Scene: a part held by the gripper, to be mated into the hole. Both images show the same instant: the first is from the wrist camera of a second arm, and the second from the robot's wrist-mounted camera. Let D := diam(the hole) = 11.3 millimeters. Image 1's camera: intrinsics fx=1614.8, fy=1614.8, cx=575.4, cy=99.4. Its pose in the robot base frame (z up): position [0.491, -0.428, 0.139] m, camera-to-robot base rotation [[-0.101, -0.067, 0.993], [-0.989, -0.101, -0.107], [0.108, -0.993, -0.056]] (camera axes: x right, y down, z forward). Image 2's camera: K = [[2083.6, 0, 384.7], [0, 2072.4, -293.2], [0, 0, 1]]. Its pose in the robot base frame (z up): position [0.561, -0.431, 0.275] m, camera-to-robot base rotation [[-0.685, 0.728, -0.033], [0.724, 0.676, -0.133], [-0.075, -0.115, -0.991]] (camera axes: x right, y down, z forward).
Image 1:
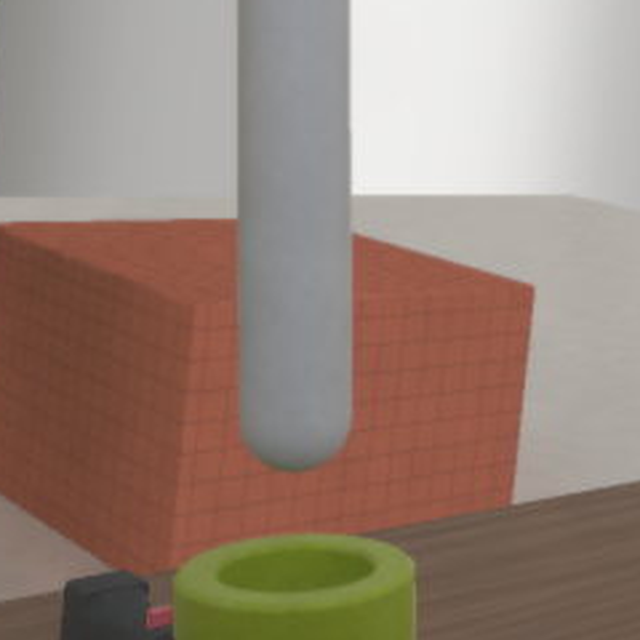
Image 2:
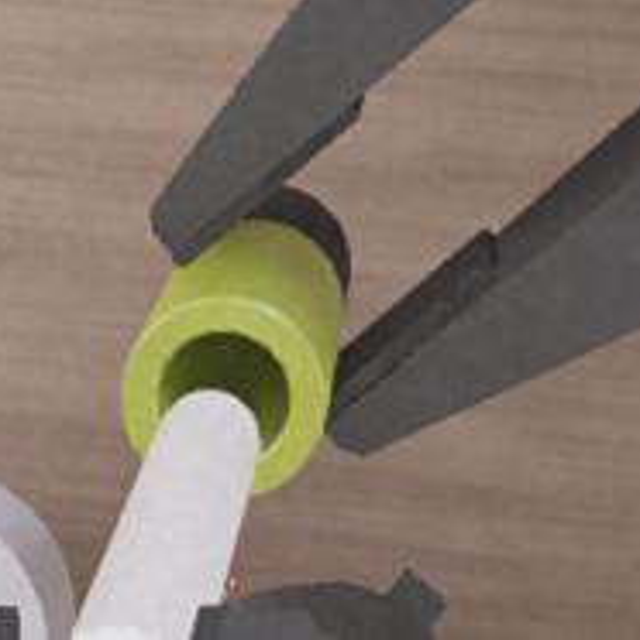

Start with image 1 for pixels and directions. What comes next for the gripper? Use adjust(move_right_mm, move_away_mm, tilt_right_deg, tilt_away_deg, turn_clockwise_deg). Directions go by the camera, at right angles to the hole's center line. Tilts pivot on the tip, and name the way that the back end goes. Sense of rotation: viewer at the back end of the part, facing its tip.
adjust(0.0, 0.0, 0, 0, 0)
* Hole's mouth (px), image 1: (296, 566)
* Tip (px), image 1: (295, 470)
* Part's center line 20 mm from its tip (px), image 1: (294, 194)
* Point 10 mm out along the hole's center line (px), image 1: (295, 428)
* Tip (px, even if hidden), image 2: (213, 427)
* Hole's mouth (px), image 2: (223, 399)
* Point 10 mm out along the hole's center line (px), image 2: (209, 440)
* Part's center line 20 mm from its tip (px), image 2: (180, 523)
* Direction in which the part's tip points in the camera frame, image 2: [0.03, 0.01, 1.00]
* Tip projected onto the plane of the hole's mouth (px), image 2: (223, 399)
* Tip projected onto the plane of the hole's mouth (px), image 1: (296, 566)
